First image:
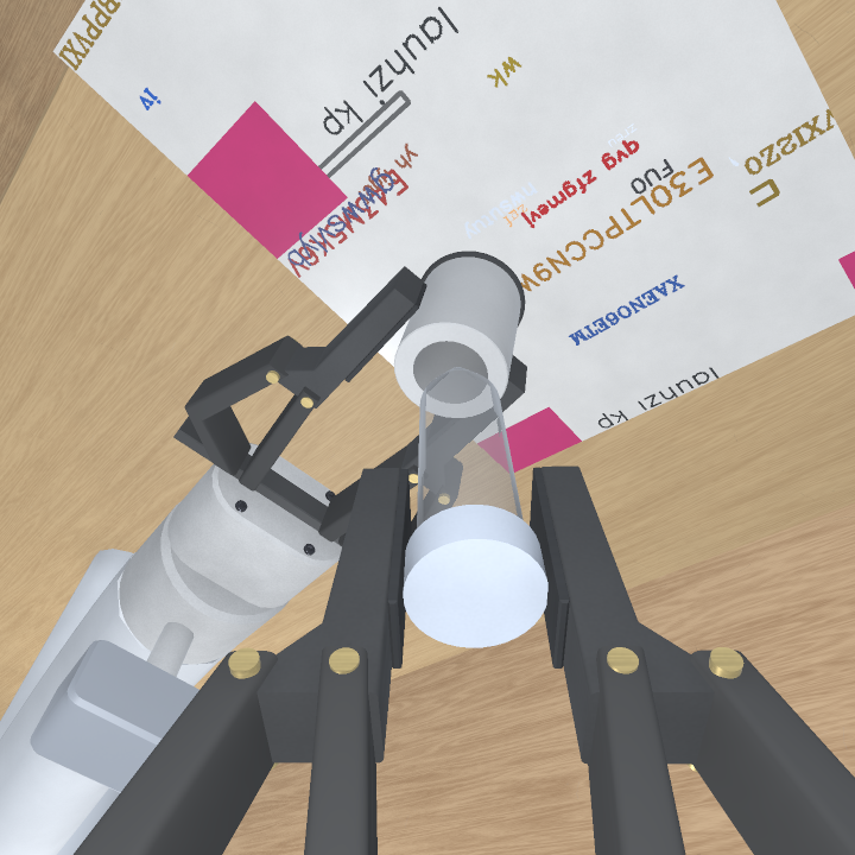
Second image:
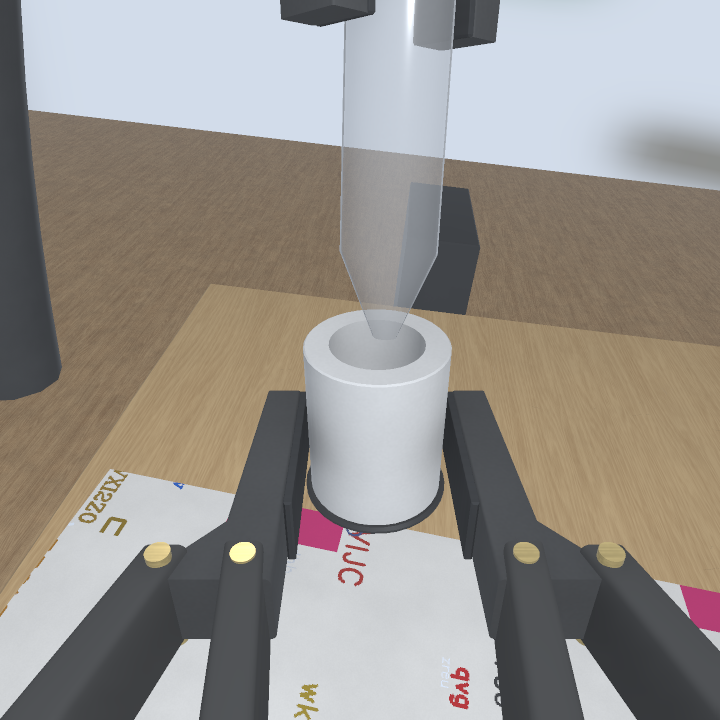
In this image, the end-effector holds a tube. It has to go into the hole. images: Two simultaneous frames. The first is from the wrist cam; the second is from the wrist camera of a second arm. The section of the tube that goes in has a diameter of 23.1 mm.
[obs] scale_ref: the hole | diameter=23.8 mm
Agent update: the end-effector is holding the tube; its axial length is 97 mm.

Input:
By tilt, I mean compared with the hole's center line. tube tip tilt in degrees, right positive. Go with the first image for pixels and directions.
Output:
-8.4
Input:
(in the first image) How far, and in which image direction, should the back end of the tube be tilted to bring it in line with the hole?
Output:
8.4° to the left
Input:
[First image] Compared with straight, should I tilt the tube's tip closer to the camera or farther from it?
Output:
Closer to the camera.
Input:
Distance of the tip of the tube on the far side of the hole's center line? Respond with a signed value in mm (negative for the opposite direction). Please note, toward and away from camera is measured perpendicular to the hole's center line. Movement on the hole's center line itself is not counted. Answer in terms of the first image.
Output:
-0.6
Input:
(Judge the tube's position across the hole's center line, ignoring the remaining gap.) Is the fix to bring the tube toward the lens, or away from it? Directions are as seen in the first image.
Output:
Away from the lens, 0.6 mm.
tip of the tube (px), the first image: (457, 375)
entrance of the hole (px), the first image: (450, 373)
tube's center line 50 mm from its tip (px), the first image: (464, 462)
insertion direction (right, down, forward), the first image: [0.19, -0.63, 0.75]
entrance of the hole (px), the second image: (377, 343)
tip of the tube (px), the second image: (384, 336)
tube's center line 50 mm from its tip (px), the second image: (394, 117)
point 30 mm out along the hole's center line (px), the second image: (378, 224)
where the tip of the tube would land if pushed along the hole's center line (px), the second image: (384, 339)
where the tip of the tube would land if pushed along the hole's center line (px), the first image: (458, 373)
